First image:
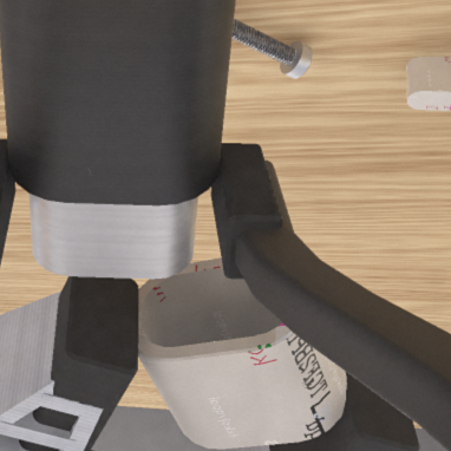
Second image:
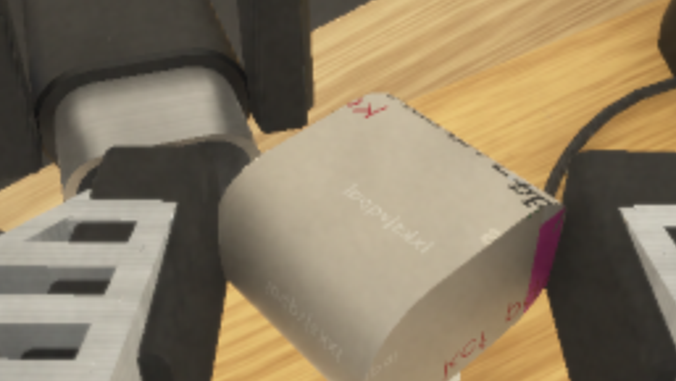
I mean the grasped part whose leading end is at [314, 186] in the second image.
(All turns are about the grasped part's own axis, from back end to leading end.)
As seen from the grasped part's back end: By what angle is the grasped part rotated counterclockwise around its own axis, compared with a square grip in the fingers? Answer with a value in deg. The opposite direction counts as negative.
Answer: 4
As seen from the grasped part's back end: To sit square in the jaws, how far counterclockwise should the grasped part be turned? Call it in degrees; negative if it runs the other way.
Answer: -4
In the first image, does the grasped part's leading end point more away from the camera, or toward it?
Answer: Toward
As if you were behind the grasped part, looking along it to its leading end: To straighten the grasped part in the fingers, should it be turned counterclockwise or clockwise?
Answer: Clockwise
